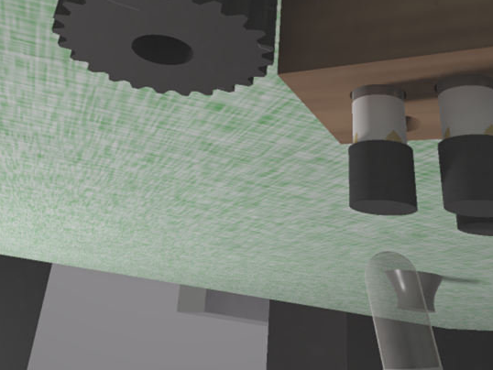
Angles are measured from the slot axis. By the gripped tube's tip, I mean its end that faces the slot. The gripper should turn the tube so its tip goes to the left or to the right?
So the tip goes to the right.
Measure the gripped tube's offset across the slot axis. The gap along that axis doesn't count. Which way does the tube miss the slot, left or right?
left
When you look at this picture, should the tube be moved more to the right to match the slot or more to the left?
right
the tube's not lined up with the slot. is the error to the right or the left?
to the left
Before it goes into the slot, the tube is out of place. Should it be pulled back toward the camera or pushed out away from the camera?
Pushed out
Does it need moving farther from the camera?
Yes.
